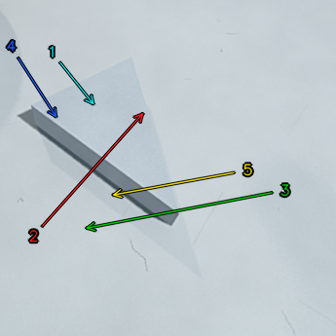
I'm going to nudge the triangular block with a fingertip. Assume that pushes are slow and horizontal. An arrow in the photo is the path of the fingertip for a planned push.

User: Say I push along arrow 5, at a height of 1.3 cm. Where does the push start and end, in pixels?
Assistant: From (234, 172) to (113, 194)

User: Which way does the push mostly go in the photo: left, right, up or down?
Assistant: left

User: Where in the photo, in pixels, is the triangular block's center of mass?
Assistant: (110, 129)

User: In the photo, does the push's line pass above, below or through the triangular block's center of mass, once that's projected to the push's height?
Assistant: Below it

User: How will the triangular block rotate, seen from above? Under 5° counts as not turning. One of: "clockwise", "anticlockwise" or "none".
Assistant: clockwise
